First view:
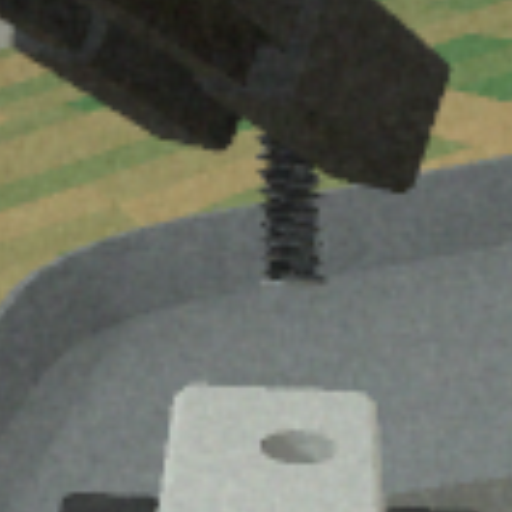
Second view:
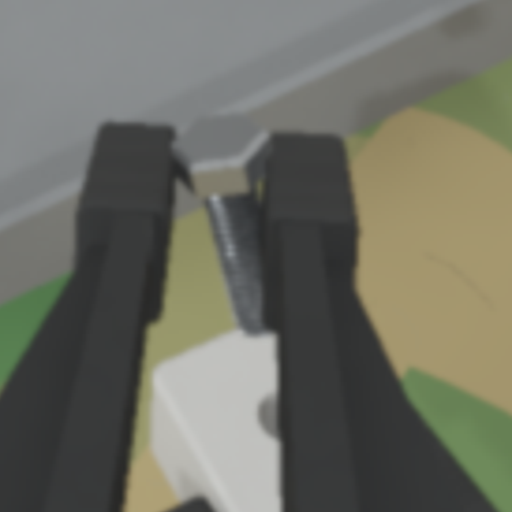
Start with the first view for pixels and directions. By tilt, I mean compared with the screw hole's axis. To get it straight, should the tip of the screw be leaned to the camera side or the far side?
Lean it 21° to the far side.
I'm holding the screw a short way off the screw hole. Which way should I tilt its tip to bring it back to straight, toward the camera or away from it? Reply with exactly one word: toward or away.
away
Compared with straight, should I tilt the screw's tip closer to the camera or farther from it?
Farther from the camera.
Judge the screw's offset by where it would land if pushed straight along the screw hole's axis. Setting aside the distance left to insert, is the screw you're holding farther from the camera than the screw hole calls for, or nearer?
Farther
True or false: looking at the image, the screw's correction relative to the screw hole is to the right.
True
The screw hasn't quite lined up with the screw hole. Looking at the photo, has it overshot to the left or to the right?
It has overshot to the left.
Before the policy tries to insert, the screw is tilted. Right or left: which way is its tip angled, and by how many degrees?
Right, 3 degrees
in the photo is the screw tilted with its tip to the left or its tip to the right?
right
